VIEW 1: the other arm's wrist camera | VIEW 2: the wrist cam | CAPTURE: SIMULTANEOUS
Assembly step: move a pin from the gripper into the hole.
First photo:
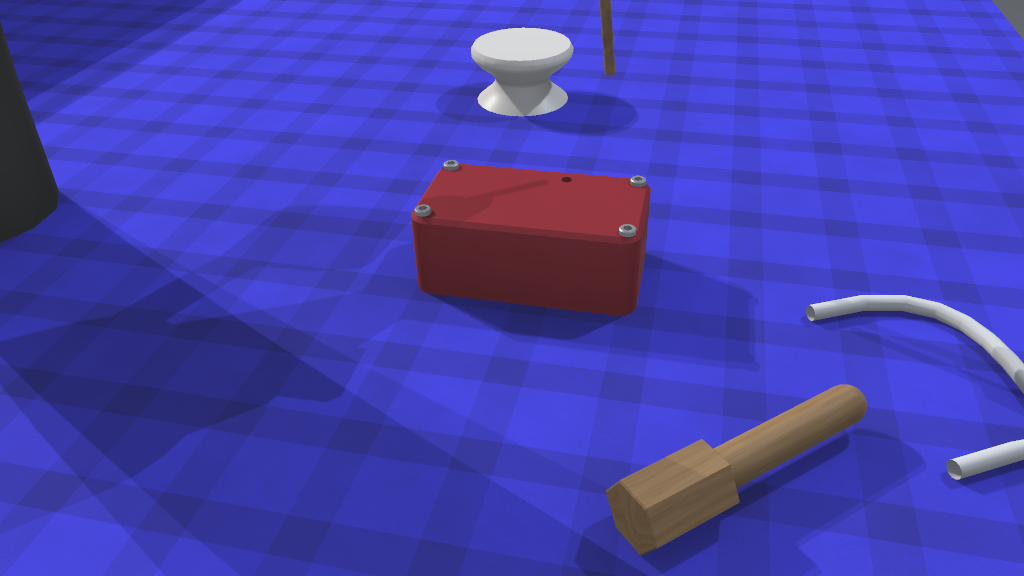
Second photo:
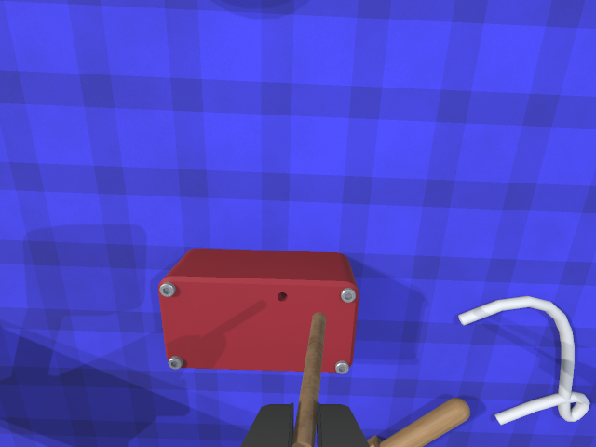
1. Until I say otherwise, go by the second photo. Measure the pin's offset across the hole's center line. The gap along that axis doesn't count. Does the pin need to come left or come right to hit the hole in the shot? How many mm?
Left, 13.9 mm
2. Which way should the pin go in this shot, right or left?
It should go left.
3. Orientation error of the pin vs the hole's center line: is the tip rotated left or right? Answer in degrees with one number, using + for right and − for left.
7
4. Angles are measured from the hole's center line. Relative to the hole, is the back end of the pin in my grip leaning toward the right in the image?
No
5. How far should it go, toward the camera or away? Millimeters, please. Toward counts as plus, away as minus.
-16.7 mm
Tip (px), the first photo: (610, 73)
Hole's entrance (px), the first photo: (566, 179)
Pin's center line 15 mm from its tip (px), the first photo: (607, 36)
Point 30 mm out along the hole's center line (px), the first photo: (568, 112)
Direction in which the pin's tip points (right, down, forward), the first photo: [0.13, 0.82, 0.56]
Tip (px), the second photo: (319, 318)
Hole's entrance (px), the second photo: (282, 296)
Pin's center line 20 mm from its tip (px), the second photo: (313, 363)
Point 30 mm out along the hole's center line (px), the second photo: (276, 339)
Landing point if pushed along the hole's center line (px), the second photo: (315, 264)
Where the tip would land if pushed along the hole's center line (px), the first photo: (605, 164)
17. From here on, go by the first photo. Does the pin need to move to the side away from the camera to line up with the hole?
No
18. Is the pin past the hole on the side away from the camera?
Yes
